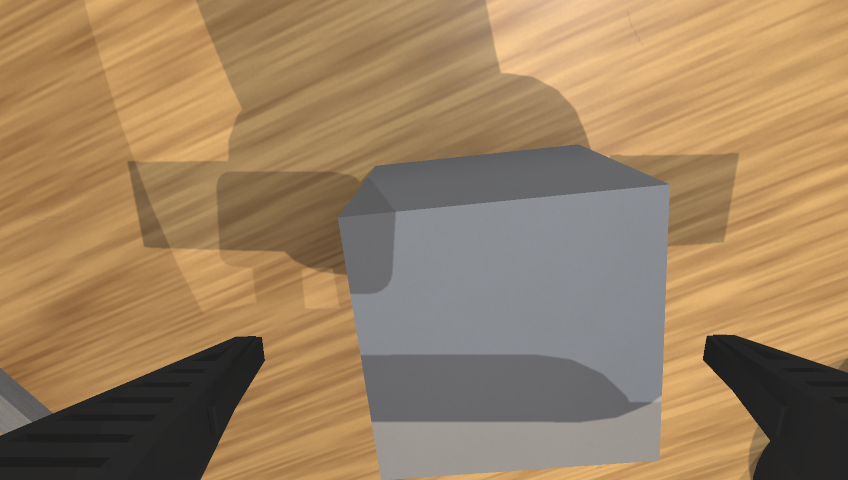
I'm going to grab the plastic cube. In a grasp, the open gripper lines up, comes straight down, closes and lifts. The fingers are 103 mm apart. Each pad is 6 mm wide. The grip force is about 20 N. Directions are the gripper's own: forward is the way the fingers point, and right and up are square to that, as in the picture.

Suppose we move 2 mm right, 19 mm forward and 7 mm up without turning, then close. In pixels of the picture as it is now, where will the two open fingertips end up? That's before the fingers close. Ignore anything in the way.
(292, 290) and (680, 288)

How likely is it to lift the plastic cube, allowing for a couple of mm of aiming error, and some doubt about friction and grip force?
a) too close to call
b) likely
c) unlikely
b
